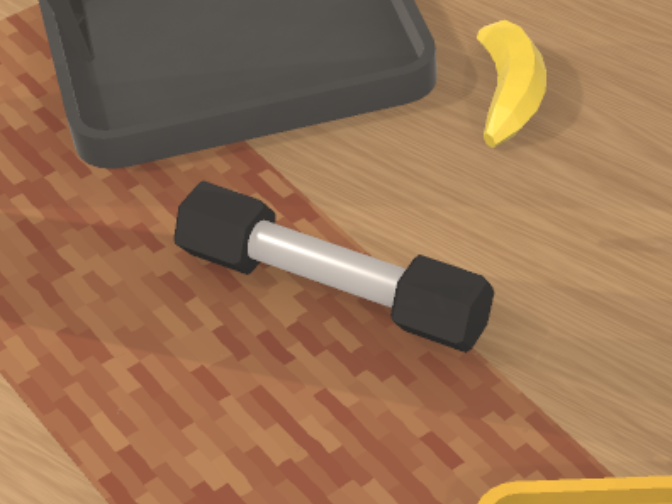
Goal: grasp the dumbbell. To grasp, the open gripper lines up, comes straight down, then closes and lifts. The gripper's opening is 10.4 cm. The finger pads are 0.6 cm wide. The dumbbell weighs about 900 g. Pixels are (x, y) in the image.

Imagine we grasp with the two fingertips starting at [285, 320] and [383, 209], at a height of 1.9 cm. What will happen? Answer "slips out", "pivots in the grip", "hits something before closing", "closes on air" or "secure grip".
secure grip
